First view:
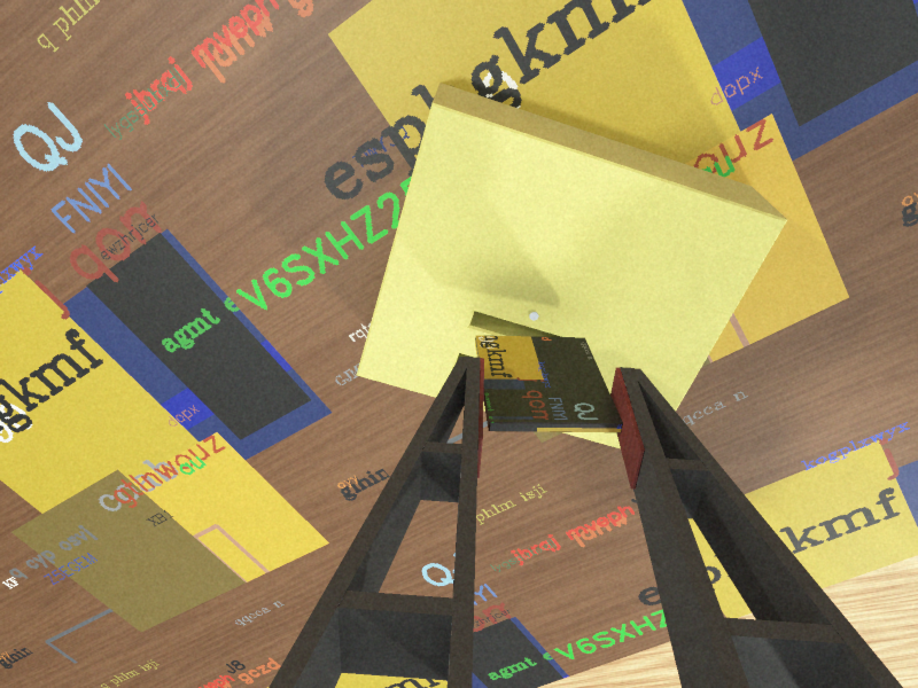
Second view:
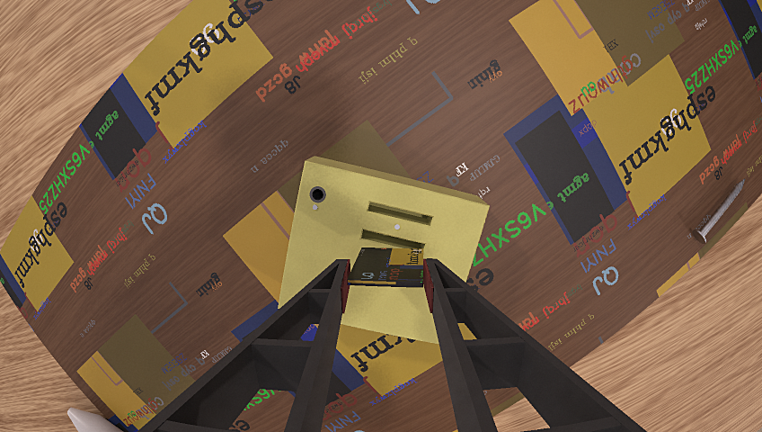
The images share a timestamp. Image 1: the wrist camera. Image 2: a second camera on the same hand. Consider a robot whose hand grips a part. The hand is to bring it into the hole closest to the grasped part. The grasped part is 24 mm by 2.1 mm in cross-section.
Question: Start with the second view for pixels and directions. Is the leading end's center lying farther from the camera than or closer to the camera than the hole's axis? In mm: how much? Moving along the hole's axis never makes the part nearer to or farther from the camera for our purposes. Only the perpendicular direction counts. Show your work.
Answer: The second view: leading end at [392, 250], hole at [393, 241]
The first view: leading end at [529, 340], hole at [525, 334]
Let g be the gap along the axis, d the offset away from the second view's camera, and s the offset to the right in the second view
s ≈ -0.6 mm
In the second view it looks 3.4 mm out along the axis: 0.29 g + 0.96 d + 0.01 s = 3.4
In the first view it looks 1.2 mm out along the axis: 0.49 g - 0.87 d - 0.09 s = 1.2
Solving: g = 5.6 mm, d = 1.8 mm
Answer: Farther, 1.8 mm
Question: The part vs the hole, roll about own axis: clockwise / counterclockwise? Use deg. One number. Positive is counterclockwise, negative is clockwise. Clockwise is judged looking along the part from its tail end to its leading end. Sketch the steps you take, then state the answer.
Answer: Across its leading end, its midline runs from [361, 249] to [423, 251]
Matched to the hole, that would run from [362, 242] to [422, 258]
So it's rolled about 14° counterclockwise
Answer: +14
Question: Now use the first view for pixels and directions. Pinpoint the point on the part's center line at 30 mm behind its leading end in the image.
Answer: [554, 421]
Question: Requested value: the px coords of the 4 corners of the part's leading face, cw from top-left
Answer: [475, 334], [584, 337], [583, 345], [474, 343]
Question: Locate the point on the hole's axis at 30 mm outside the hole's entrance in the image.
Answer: [532, 412]
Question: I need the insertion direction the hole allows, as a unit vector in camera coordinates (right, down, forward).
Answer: [0.04, -0.50, 0.86]
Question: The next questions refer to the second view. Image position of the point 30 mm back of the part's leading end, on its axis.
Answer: [385, 281]
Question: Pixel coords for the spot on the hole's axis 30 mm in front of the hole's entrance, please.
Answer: [395, 268]
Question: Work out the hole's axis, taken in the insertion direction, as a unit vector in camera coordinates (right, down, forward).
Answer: [0.01, -0.23, 0.97]
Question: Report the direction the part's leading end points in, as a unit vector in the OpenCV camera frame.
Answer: [0.10, -0.25, 0.96]
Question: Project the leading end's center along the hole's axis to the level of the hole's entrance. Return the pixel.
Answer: [392, 246]
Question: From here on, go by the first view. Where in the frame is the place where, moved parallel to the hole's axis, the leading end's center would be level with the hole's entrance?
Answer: [528, 327]
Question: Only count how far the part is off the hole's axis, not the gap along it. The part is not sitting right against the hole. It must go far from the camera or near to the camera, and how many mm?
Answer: Far from the camera, by 1.8 mm.
